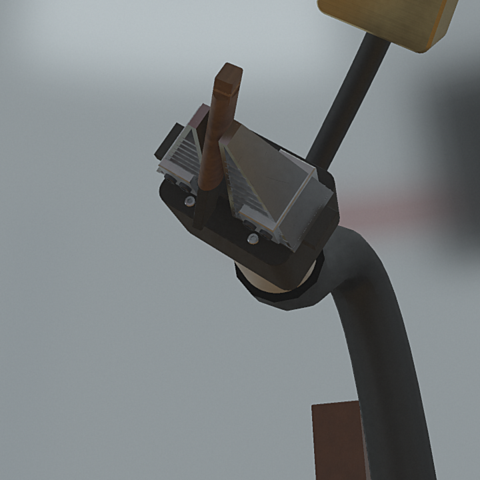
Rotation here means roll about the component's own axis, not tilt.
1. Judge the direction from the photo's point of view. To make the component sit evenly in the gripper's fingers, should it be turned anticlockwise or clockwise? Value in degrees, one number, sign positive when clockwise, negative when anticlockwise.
12
